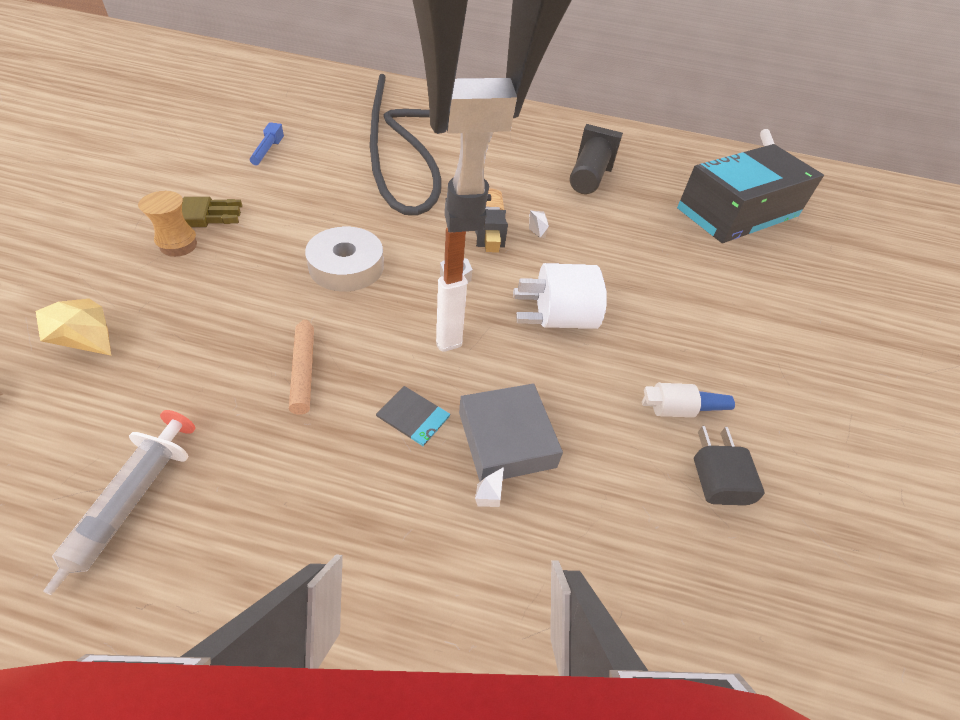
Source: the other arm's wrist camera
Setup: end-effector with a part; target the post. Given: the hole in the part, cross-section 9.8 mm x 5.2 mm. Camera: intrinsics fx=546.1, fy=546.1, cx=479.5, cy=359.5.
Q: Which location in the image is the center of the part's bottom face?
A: [464, 221]

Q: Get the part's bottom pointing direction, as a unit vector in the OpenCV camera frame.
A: [-0.12, 0.48, 0.87]

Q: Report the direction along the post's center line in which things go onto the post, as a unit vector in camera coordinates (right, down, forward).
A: [-0.08, 0.65, 0.76]

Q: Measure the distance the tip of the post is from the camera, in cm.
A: 27.6 cm

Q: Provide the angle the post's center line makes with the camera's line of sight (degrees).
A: 54

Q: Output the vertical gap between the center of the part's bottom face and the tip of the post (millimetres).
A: 6.1

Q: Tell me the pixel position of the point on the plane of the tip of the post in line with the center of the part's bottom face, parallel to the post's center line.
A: [463, 232]

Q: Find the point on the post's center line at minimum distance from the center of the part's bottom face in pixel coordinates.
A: [456, 218]

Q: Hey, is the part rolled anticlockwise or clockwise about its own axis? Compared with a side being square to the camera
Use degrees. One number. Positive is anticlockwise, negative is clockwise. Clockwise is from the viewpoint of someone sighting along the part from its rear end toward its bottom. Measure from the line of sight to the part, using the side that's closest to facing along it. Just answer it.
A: 16

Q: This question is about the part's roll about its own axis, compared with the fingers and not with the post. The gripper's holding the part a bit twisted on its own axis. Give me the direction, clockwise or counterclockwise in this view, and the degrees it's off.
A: Clockwise, 13°

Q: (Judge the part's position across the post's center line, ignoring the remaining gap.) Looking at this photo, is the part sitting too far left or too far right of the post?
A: It's sitting too far right.

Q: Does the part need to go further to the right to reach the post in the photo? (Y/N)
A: N

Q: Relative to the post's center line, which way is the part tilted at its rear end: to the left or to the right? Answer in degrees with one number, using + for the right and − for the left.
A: 2

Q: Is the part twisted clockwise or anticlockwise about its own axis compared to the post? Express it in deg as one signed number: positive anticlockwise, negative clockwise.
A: -13

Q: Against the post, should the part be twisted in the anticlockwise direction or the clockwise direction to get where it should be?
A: anticlockwise

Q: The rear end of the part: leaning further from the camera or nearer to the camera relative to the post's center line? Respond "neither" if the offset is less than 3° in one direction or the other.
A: Nearer

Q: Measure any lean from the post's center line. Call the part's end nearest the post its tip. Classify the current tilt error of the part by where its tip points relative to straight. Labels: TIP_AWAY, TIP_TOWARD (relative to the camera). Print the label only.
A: TIP_AWAY

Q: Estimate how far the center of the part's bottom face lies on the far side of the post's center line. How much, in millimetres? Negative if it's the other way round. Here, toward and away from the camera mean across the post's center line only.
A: -2.1

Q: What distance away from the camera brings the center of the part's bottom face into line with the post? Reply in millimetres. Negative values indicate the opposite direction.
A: 2.1
